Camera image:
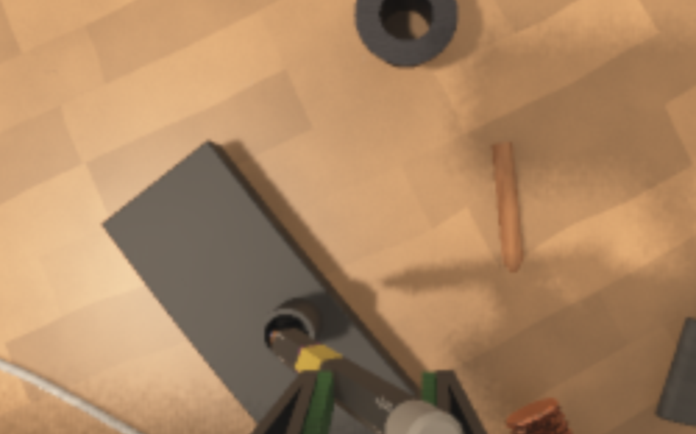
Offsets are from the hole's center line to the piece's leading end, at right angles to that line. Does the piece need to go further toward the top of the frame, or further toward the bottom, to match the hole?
Further toward the bottom
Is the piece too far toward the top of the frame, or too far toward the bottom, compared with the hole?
Too far toward the top
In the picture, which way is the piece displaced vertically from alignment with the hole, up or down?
Up
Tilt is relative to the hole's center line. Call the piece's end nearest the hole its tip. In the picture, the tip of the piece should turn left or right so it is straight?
right
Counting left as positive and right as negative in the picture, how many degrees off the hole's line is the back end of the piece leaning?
-19.6°
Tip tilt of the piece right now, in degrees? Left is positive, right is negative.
+19.6°
